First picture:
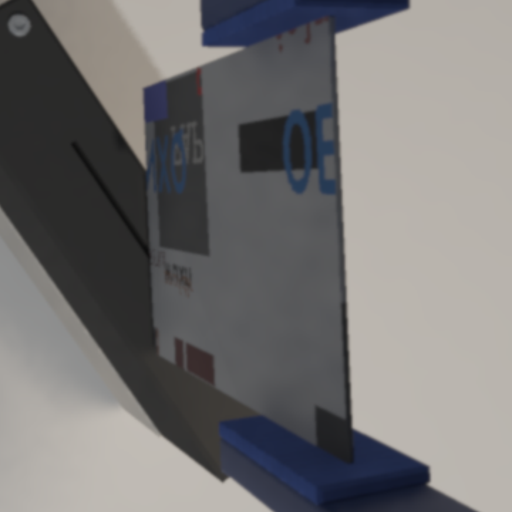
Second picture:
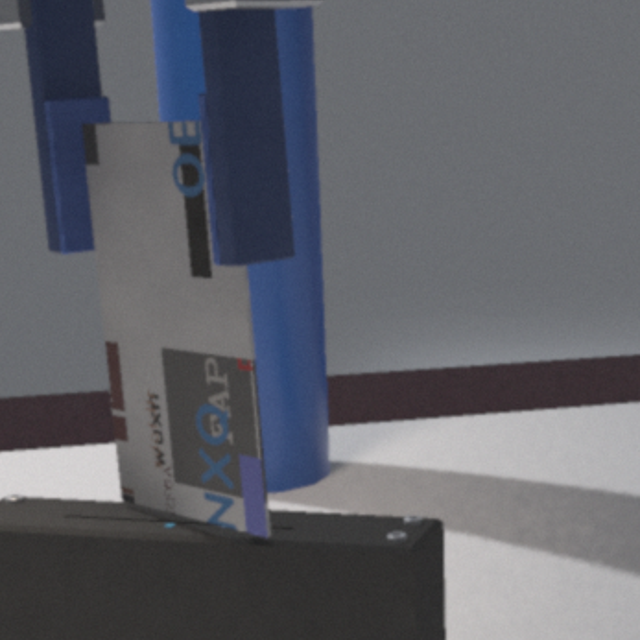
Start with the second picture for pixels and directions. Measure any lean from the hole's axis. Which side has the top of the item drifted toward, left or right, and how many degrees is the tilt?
Left, 2°
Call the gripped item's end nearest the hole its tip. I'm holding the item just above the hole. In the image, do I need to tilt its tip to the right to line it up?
No
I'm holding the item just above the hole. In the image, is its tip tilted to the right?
Yes
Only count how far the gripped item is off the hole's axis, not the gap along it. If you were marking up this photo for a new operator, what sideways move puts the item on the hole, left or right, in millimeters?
Left, 3.5 mm
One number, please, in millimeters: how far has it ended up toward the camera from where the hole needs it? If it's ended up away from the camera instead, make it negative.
+5.6 mm
